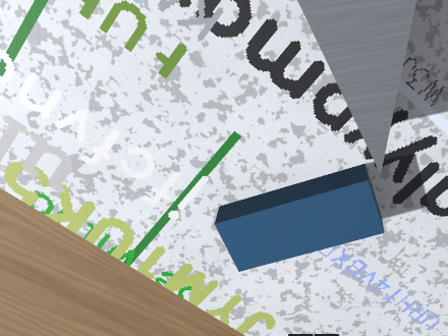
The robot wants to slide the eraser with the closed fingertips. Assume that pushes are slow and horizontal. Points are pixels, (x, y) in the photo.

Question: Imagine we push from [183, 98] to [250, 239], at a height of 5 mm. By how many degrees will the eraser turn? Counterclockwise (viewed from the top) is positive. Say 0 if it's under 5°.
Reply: 39
